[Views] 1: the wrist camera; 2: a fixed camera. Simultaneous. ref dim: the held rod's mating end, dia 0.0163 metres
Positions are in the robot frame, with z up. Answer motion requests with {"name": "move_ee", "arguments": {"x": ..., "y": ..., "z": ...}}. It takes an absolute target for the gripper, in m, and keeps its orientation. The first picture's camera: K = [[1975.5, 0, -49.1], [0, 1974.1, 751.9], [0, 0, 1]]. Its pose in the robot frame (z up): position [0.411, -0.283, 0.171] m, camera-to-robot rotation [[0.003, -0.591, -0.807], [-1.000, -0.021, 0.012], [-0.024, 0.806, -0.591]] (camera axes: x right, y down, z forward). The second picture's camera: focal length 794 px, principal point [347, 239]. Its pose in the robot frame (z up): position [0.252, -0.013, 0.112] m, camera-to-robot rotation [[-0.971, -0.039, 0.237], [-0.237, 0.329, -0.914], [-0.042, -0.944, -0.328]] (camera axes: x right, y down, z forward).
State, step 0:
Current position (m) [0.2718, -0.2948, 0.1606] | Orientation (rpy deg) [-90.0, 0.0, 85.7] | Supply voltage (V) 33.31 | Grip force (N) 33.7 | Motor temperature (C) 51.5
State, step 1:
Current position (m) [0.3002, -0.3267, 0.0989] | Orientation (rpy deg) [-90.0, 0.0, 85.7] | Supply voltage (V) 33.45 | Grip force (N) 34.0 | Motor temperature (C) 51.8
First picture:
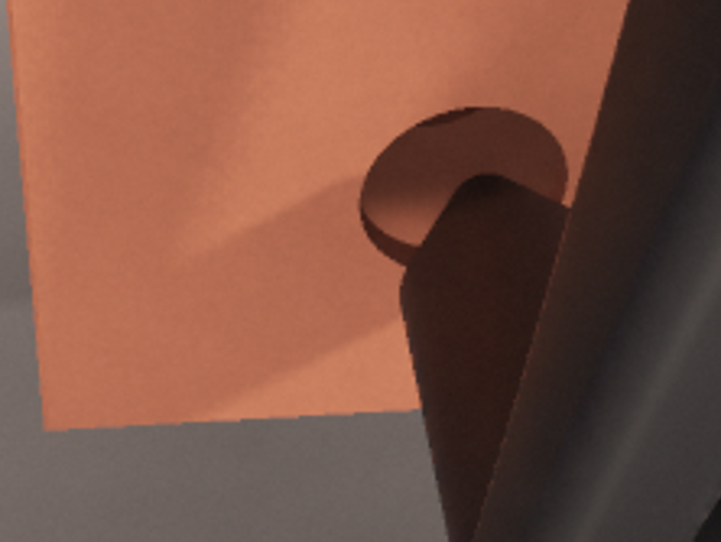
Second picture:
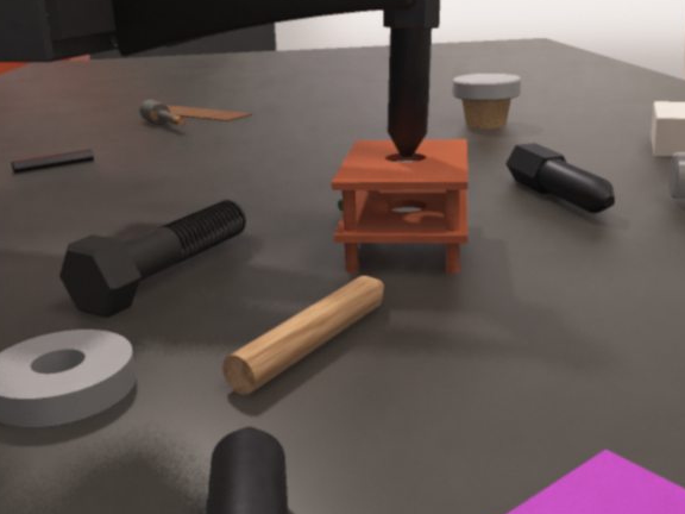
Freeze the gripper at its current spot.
{"name": "move_ee", "arguments": {"x": 0.3002, "y": -0.3267, "z": 0.0989}}

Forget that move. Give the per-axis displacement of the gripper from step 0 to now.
[0.0284, -0.0319, -0.0617]

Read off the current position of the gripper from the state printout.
[0.3002, -0.3267, 0.0989]
